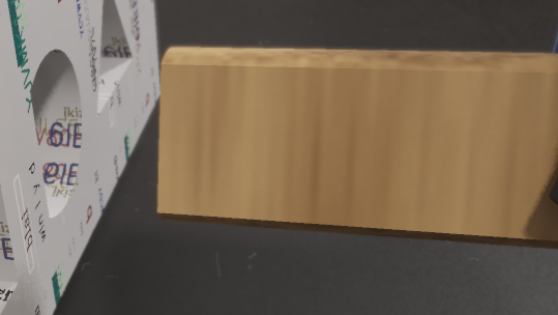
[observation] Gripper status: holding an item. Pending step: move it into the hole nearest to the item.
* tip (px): (170, 134)
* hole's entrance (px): (56, 133)
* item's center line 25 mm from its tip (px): (306, 140)
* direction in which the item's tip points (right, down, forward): [-0.96, -0.05, 0.28]
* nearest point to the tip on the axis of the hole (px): (171, 138)
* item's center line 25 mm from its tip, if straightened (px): (306, 139)
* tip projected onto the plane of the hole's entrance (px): (54, 129)

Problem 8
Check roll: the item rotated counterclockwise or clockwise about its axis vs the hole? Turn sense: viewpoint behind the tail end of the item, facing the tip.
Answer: clockwise

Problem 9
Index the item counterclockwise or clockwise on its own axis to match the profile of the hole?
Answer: counterclockwise

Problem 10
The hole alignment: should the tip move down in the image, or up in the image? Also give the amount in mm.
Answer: 0.9 mm down

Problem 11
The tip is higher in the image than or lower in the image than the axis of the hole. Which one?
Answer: higher

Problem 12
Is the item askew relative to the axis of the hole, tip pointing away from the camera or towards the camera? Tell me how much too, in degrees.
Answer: 0°

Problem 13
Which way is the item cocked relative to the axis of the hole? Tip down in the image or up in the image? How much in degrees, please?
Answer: 0°
